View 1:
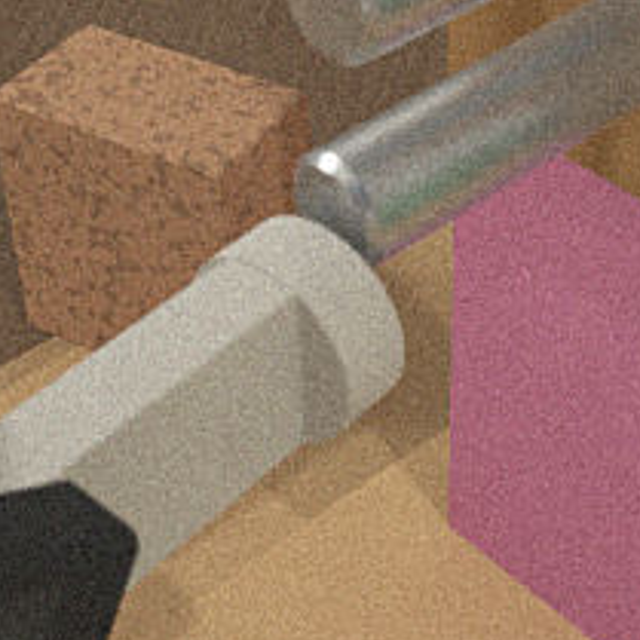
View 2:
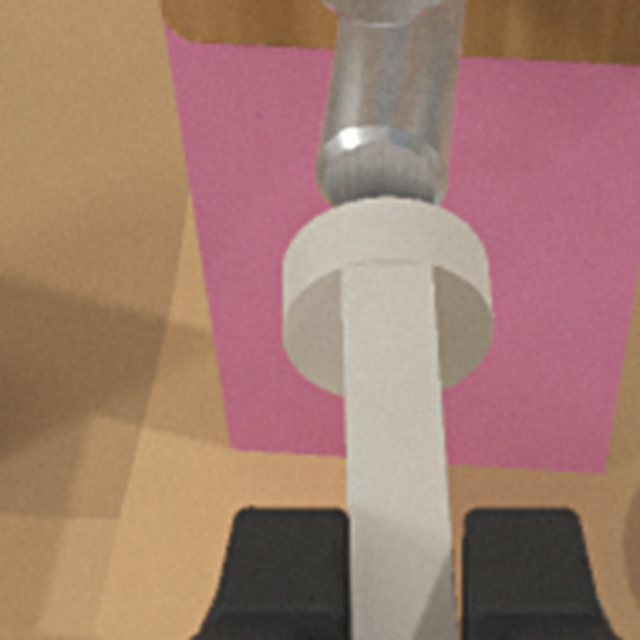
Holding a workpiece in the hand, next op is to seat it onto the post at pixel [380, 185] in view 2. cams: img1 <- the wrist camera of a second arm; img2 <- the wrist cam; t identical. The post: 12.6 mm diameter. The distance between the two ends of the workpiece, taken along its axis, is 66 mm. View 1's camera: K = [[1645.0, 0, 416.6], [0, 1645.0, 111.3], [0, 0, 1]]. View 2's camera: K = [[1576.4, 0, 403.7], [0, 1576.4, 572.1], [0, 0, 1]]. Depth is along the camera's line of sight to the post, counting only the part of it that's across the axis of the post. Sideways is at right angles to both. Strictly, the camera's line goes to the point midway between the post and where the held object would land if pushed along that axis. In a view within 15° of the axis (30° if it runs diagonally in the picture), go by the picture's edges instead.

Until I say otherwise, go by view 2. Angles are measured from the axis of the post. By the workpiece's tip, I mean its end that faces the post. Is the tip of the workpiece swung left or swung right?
It's swung left.

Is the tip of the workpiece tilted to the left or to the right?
The tip is tilted to the left.

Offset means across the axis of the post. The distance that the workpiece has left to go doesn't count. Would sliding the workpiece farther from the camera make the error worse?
Yes

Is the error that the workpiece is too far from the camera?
Yes

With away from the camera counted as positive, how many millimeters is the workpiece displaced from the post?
10.0 mm

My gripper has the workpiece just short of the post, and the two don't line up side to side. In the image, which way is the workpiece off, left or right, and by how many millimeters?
Right, 1.5 mm

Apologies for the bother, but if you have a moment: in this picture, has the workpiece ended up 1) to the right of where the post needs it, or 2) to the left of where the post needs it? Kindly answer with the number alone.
1
